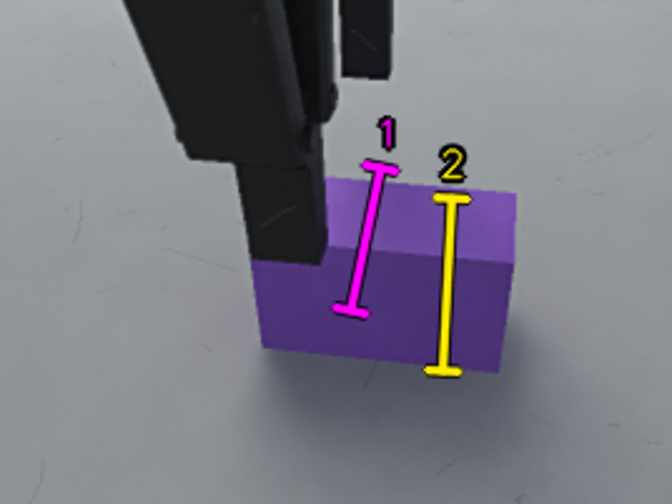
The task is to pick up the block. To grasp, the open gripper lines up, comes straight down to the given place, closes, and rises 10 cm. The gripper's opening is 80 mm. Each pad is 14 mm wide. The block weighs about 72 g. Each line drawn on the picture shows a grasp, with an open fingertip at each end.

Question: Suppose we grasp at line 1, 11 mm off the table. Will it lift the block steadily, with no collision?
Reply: No.
